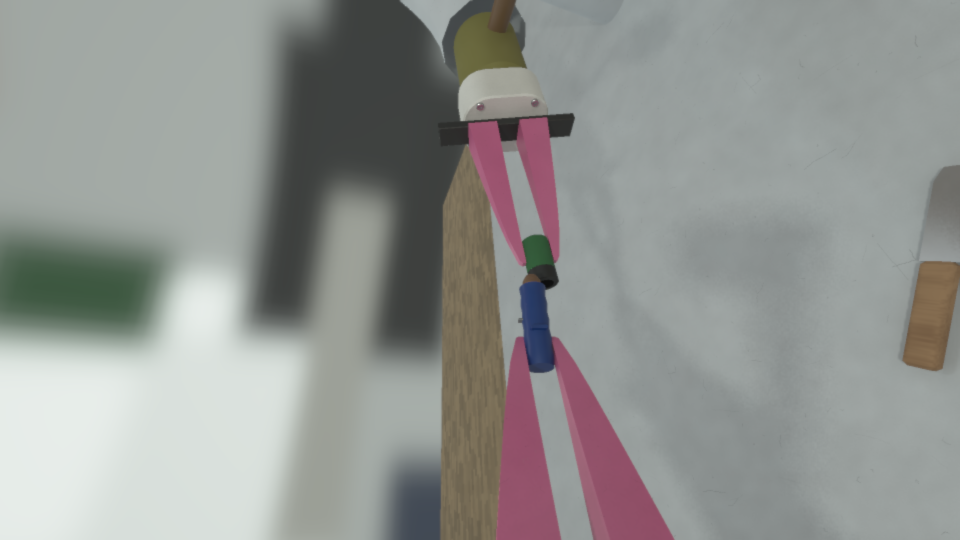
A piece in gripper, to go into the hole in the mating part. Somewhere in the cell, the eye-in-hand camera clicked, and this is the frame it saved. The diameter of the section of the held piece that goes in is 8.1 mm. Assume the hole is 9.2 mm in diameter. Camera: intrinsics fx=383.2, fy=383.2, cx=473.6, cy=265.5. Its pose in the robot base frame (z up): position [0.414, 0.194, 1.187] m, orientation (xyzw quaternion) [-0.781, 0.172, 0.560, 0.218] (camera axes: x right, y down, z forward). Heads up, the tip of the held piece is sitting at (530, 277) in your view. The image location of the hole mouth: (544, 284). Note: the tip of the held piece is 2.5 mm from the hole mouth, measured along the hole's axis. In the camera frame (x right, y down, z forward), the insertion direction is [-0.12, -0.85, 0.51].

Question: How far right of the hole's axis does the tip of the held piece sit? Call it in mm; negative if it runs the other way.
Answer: -6

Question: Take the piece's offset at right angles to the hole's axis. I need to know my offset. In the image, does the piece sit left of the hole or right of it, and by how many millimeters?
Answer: Left of it, 6 mm

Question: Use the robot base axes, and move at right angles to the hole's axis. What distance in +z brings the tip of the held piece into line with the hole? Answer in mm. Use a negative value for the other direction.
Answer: -13

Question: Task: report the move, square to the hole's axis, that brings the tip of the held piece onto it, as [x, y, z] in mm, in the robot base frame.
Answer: [-10.0, 1.2, -13.0]

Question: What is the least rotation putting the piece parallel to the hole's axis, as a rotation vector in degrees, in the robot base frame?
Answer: [8, 0, -3]

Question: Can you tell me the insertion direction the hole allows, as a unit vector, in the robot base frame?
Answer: [-0.02, 0.99, 0.10]

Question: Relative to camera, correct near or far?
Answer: Far

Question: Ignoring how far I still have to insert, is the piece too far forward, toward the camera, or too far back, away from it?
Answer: It's too far forward.

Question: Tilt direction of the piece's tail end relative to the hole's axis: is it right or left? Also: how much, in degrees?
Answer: 5.6° left

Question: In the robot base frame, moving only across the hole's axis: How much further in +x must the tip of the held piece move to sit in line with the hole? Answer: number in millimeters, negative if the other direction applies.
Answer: -10

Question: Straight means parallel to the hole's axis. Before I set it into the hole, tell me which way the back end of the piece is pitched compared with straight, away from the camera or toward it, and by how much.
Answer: Toward the camera by 6.7°

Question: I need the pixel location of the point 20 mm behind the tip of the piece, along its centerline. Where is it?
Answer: (535, 315)

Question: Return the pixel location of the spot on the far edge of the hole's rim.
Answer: (545, 288)

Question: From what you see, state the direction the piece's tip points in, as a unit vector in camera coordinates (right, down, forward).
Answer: [0.00, -0.81, 0.59]

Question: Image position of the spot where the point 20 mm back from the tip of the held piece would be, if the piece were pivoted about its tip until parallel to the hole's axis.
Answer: (540, 317)

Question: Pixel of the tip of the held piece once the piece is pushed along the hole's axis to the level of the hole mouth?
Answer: (529, 272)
